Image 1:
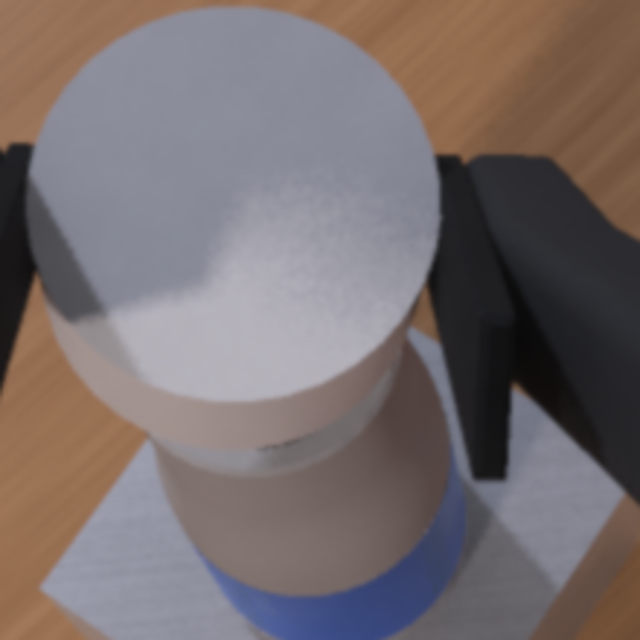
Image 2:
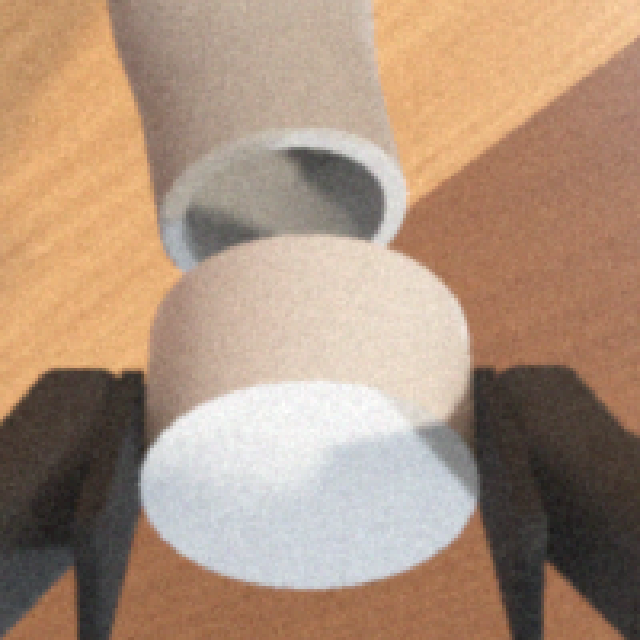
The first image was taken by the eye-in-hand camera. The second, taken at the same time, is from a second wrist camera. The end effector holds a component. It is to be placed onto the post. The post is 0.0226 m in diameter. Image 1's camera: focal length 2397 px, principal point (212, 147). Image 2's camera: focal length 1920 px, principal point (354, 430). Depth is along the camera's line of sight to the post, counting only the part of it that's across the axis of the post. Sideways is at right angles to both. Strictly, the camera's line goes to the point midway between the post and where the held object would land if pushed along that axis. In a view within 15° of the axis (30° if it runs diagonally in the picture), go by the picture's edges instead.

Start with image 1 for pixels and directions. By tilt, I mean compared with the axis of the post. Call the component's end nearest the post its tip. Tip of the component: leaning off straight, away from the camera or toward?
Away

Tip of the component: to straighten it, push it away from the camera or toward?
Toward
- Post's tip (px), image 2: (284, 219)
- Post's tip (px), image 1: (256, 333)
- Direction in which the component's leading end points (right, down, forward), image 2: [-0.02, -0.77, 0.63]
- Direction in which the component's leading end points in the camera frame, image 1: [0.00, 0.32, 0.95]
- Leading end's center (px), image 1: (231, 264)
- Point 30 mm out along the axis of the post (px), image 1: (193, 182)
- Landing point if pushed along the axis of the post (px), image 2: (283, 222)

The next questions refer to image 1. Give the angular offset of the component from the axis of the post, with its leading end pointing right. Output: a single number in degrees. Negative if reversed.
-6

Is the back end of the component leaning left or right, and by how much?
Right, 6°
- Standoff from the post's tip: 13.9 mm

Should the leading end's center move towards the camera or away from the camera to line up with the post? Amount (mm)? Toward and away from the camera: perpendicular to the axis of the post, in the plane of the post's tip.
0.3 mm towards
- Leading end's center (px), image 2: (309, 345)
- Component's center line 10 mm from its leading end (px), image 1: (232, 224)
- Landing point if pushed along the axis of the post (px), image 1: (257, 329)
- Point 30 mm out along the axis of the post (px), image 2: (342, 499)
